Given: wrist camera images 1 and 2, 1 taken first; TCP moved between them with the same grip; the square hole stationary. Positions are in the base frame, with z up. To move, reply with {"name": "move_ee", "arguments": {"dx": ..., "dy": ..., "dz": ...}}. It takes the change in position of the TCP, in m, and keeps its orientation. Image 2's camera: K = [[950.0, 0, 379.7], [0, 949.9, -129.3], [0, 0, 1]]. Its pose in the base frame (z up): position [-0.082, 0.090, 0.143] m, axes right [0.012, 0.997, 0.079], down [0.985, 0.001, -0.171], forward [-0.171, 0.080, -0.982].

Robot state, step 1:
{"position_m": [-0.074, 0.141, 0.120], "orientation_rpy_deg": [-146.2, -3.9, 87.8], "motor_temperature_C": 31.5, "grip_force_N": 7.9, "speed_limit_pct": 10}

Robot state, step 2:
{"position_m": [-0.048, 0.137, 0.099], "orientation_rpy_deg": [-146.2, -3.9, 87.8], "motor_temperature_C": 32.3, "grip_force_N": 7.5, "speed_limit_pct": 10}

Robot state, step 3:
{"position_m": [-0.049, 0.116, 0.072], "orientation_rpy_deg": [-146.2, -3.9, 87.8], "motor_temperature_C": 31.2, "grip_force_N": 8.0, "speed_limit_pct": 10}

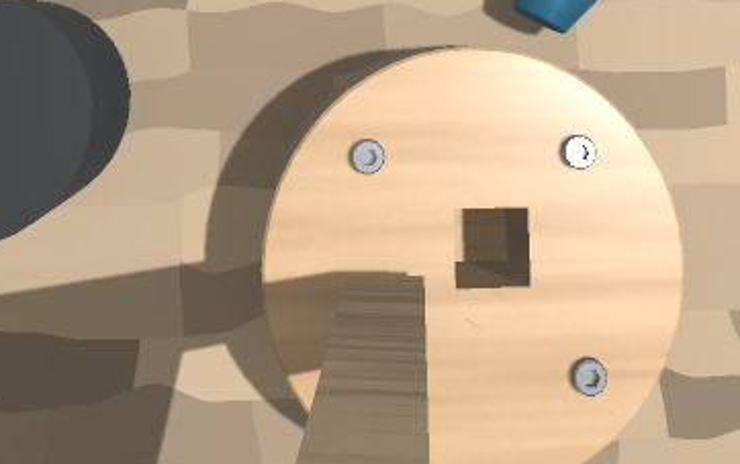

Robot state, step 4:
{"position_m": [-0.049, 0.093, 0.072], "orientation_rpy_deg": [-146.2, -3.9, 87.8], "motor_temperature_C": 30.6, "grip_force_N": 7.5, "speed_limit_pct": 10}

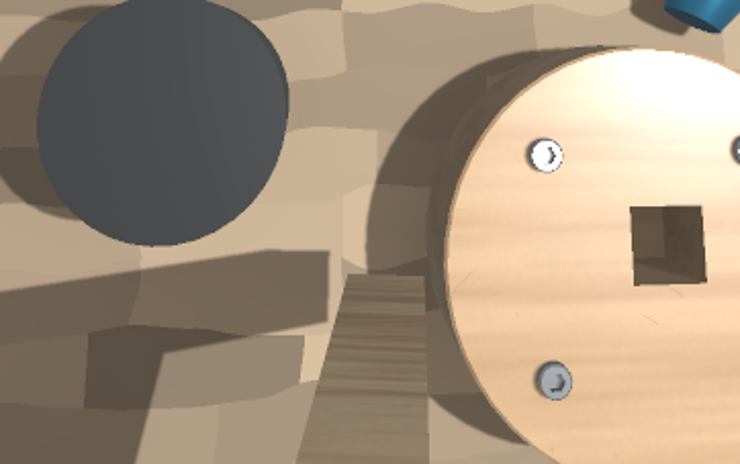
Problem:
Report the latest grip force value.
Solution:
7.5 N
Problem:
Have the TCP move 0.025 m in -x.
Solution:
{"name": "move_ee", "arguments": {"dx": -0.025, "dy": 0.000, "dz": 0.000}}
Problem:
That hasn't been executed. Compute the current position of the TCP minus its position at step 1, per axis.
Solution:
[0.025, -0.048, -0.048]
